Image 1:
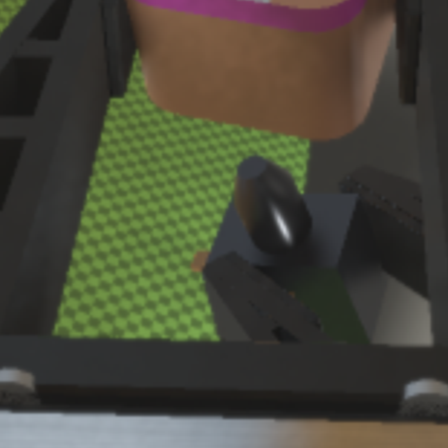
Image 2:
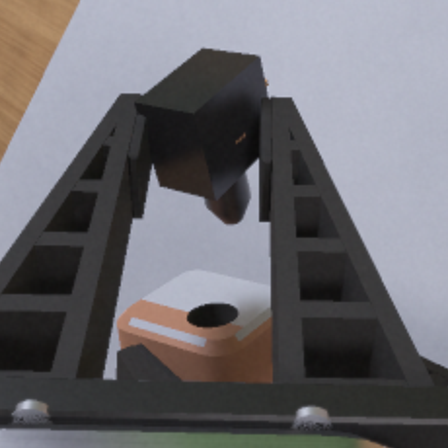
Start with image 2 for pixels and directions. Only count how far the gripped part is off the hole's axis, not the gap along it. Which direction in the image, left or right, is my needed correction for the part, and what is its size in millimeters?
Left, 6.8 mm
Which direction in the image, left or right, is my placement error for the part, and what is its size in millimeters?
Right, 6.8 mm
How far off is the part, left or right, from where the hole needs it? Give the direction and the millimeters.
6.8 mm right
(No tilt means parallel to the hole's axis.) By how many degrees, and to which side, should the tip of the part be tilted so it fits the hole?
7.1° to the left
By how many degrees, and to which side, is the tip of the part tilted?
7.1° to the right
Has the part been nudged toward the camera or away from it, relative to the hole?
Away from it
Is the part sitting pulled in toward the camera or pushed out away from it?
Pushed out away from the camera, 4.9 mm.
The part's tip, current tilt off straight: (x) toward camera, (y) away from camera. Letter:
y
